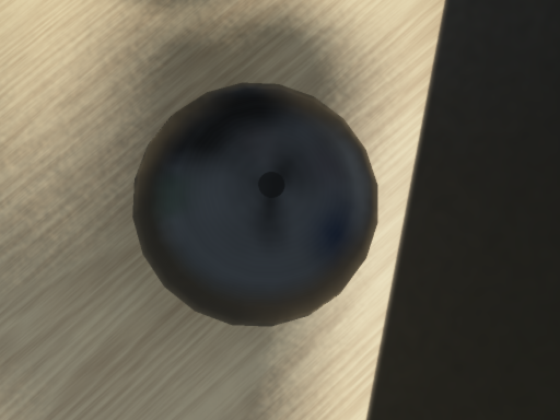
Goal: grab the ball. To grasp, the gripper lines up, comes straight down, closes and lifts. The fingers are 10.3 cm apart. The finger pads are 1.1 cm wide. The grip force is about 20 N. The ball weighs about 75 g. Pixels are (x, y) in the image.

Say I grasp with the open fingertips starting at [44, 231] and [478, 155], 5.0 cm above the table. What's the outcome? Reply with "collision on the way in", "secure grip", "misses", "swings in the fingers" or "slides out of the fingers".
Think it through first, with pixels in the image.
Way in: clear.
The fingers overlap it by 1.2 cm from their tips.
They meet a corner or a slope.
That's too steep for friction to hold.
Answer: slides out of the fingers
